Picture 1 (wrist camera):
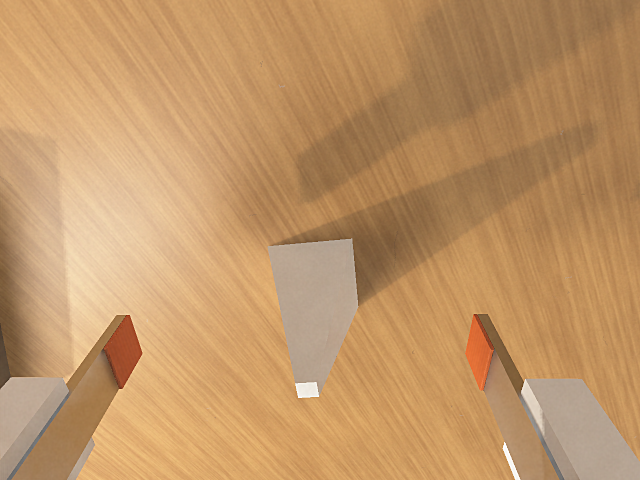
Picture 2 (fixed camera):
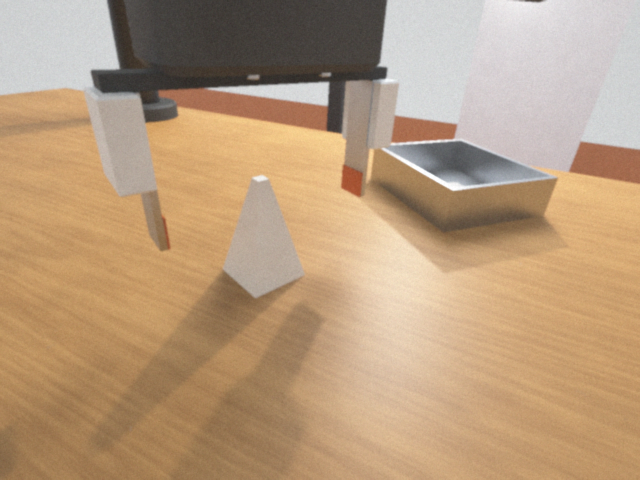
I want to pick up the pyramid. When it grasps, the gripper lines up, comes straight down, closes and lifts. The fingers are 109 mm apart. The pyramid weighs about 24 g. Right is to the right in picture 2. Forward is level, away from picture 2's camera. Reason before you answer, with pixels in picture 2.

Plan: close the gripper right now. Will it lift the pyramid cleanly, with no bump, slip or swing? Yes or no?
Open fingertips: (164, 240) and (349, 192)
Their height above the table: 39 mm
Way in: clear.
The fingers overlap it by 18 mm from their tips.
Width at the pads: 15 mm
Once gripped, the pads press on it about 15° from head-on.
Weight: about 24 g
Center of mass: (262, 246), 2 mm horizontally from the middle of where it's gripped
The pads can hold that.
Answer: Yes
